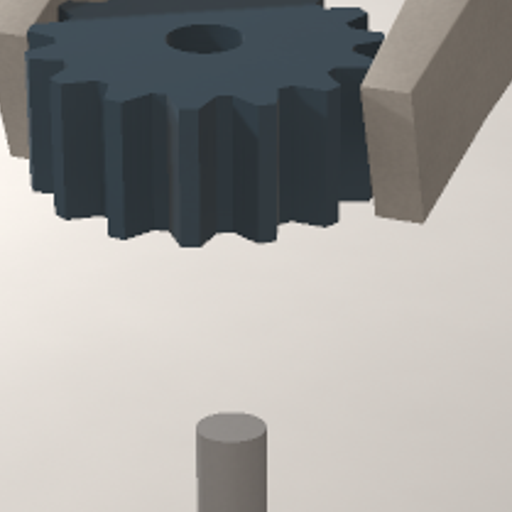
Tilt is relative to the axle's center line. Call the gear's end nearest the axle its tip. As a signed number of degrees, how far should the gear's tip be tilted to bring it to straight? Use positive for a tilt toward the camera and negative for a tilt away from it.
+5°

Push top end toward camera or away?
away

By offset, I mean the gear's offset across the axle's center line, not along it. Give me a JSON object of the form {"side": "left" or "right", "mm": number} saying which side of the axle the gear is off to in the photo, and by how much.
{"side": "left", "mm": 3}

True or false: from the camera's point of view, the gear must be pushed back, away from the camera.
True

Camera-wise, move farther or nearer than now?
Farther

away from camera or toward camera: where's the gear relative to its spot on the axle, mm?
toward camera, 6 mm
